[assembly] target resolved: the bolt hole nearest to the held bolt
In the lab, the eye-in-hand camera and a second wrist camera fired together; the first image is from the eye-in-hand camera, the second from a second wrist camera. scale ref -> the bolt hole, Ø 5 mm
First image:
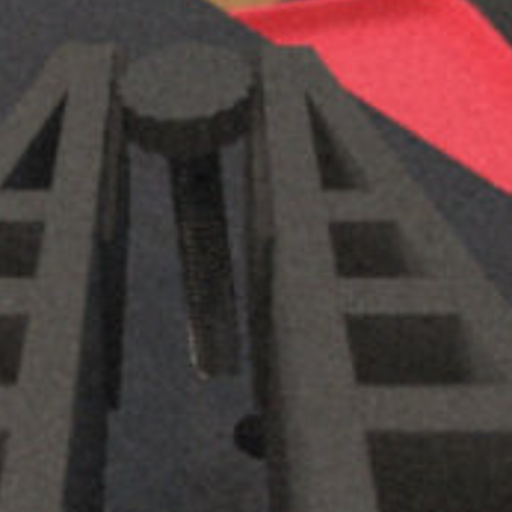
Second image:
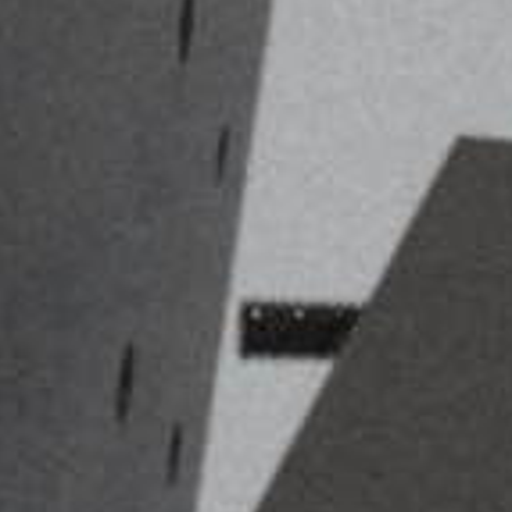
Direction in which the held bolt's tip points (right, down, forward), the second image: [-1.00, -0.03, -0.02]
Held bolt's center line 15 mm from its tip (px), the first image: [200, 218]
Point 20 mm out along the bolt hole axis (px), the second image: [458, 415]
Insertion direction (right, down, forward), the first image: [0.00, 0.84, 0.55]
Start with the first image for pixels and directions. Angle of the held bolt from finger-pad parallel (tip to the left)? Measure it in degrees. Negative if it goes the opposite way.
-5
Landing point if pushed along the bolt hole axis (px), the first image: [216, 422]
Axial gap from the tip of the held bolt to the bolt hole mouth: 6.6 mm
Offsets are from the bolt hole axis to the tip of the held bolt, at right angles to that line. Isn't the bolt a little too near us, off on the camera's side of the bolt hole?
No
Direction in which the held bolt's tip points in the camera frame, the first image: [0.09, 0.84, 0.54]
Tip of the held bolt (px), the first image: [217, 364]
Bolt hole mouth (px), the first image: [263, 435]
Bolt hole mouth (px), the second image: [125, 383]
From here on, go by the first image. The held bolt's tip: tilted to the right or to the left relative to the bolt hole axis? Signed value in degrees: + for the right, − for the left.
5
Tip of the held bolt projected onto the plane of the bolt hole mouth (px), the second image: [130, 318]
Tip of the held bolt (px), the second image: [242, 329]
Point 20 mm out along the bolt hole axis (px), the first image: [272, 247]
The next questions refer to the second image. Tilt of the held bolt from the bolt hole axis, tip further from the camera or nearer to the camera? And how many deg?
Further, 3°
